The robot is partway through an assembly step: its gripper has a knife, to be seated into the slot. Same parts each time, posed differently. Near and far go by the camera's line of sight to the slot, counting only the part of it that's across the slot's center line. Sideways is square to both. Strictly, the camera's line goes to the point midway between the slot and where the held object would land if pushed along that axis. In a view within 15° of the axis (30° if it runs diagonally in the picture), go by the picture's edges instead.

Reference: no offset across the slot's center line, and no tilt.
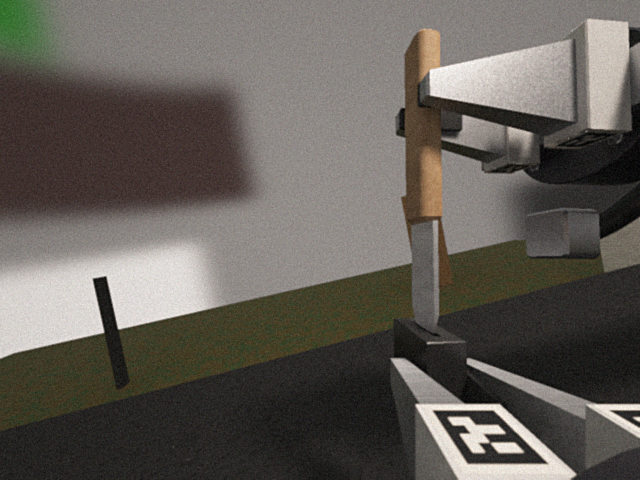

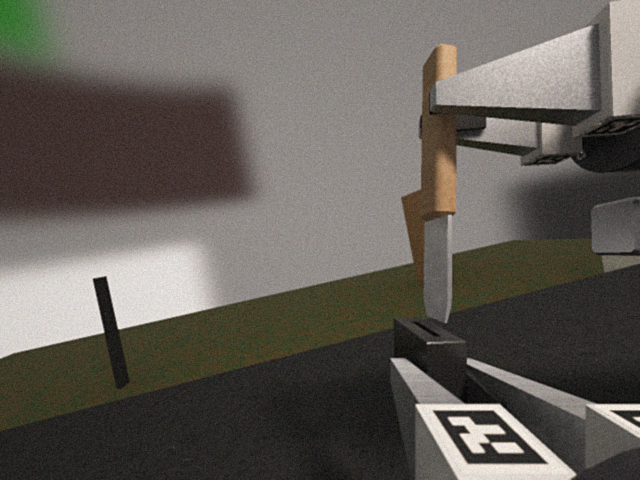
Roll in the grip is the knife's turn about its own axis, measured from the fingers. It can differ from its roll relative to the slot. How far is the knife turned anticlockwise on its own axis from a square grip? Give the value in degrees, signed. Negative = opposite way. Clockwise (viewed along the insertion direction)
16

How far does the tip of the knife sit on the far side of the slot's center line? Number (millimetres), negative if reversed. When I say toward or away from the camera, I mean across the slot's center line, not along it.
6.0
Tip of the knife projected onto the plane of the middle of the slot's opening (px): (436, 325)
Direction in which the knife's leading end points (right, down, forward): [-0.05, 1.00, -0.08]
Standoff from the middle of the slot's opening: 2.8 mm

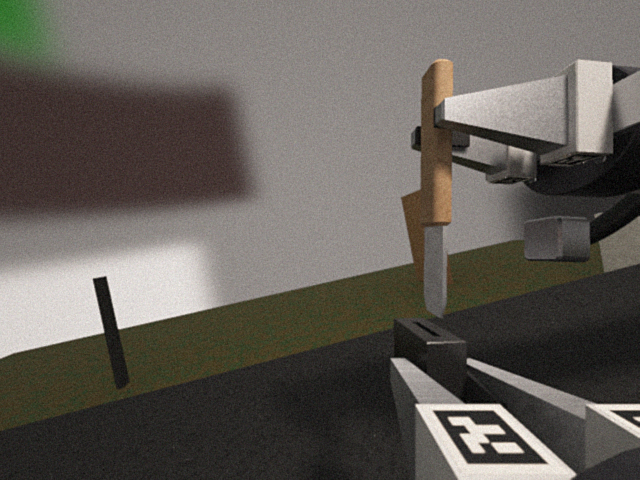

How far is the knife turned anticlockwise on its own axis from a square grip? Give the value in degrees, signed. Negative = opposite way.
-2

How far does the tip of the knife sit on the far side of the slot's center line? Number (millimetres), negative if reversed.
25.6
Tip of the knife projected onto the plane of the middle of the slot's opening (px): (434, 314)
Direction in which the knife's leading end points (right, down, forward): [0.00, 1.00, 0.02]
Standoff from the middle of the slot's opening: 0.5 mm

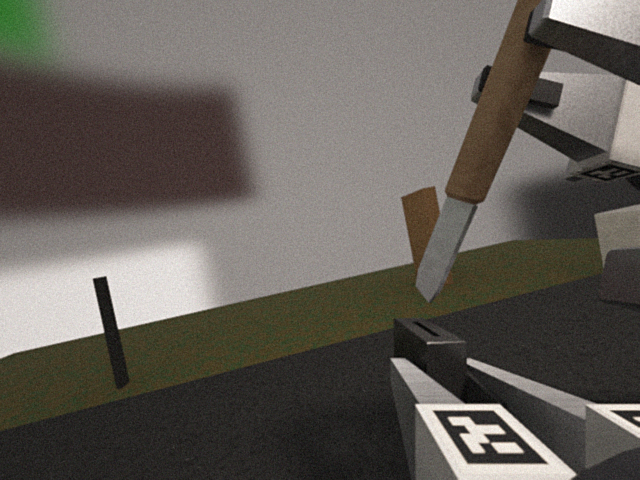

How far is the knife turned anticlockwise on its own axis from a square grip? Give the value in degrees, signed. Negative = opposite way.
9

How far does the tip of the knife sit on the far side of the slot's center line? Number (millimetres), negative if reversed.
10.1
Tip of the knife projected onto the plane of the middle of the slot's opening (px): (423, 321)
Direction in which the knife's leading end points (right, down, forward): [-0.22, 0.92, 0.33]
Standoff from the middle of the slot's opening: 12.8 mm

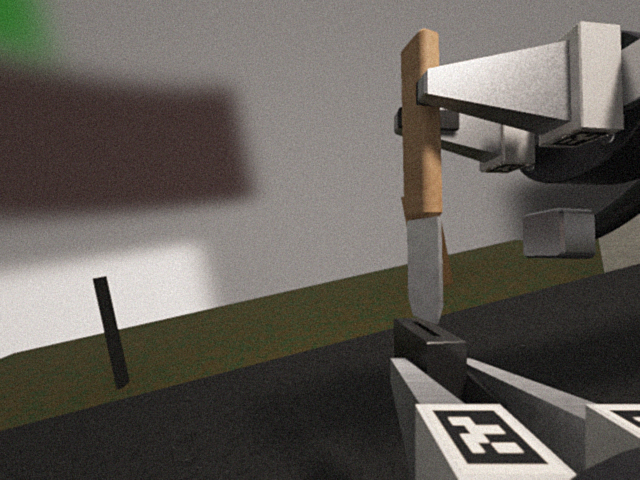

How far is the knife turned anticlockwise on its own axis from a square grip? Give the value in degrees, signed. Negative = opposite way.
14

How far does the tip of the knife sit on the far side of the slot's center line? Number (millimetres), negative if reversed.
4.7
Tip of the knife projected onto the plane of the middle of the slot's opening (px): (424, 325)
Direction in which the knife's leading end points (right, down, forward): [0.02, 1.00, -0.01]
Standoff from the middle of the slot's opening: 2.5 mm

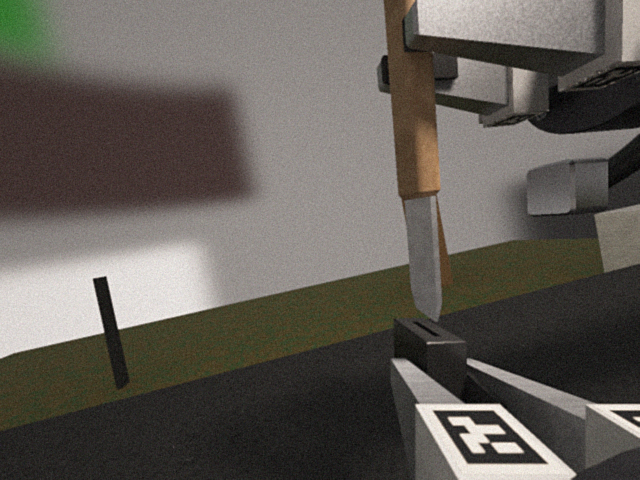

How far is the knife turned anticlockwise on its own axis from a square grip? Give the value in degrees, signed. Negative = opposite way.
0

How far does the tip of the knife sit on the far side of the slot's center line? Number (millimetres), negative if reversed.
-10.2
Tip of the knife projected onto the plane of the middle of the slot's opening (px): (426, 335)
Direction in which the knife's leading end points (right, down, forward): [0.11, 0.99, 0.11]
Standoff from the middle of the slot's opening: 8.3 mm

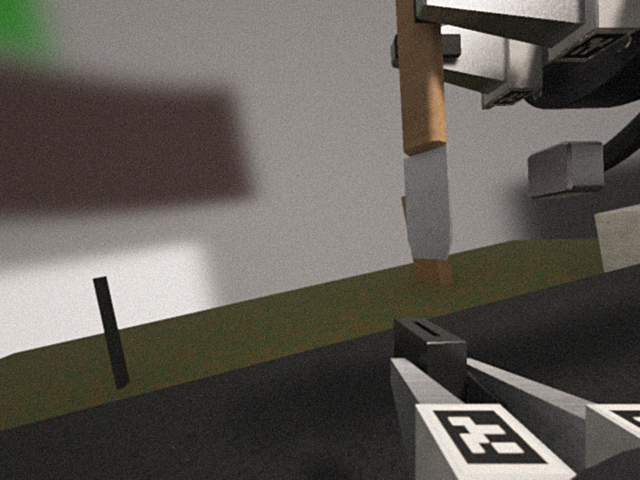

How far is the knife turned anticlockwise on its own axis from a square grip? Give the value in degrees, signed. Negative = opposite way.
32
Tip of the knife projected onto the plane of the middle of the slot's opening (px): (430, 328)
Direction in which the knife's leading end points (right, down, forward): [0.07, 1.00, 0.04]
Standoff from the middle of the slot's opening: 29.5 mm

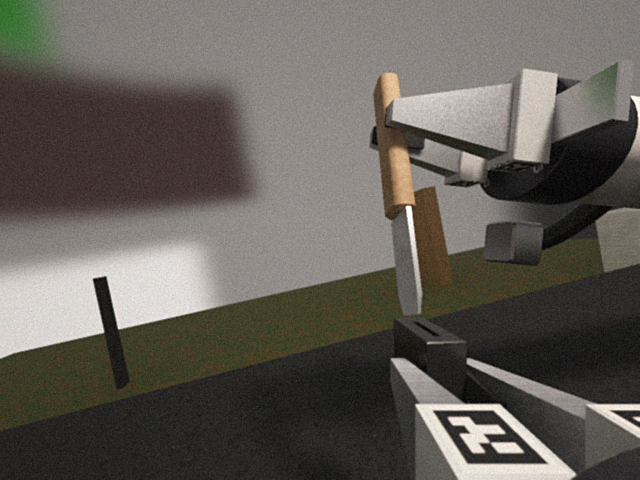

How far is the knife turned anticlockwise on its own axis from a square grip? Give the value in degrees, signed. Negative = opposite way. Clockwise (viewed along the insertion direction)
0

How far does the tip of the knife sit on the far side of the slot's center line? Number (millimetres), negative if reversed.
-5.1
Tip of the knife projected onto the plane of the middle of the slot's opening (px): (411, 330)
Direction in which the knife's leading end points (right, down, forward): [0.02, 0.95, -0.30]
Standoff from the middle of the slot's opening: 6.5 mm
